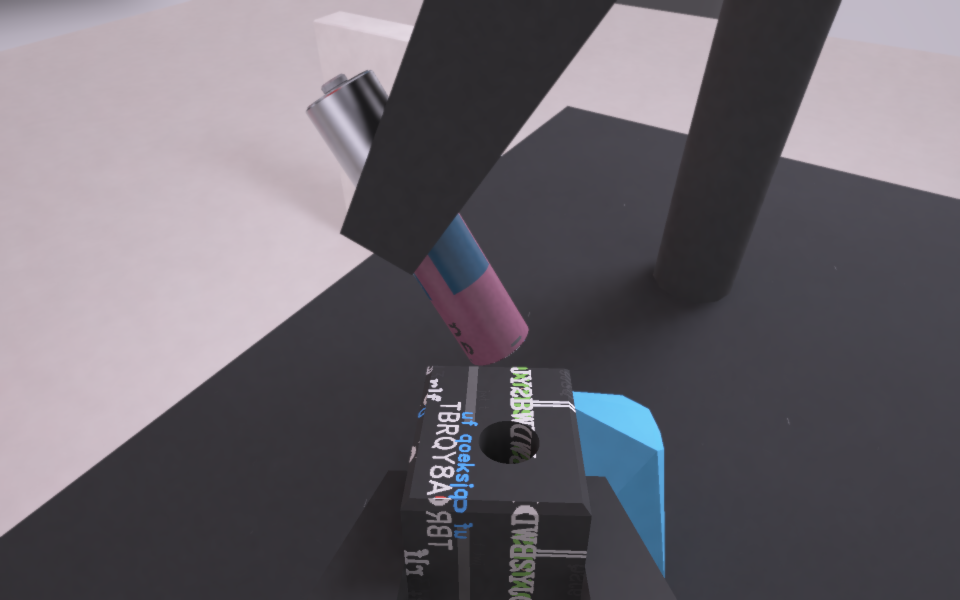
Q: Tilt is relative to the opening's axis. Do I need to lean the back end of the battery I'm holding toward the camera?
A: Yes.
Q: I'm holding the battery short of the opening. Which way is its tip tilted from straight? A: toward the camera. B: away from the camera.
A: A
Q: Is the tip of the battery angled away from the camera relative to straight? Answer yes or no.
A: no
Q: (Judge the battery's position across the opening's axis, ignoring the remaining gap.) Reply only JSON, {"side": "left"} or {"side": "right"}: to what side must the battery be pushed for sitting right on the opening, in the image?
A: {"side": "right"}
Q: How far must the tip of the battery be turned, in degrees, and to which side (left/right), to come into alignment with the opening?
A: 30 degrees, left
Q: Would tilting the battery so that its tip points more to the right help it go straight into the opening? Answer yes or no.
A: no
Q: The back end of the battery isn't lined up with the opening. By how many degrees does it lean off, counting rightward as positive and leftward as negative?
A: -30°
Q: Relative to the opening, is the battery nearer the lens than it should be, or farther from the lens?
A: Nearer
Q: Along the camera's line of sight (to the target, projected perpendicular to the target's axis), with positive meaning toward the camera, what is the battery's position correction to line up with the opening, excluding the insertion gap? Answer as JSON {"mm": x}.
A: {"mm": -3.9}
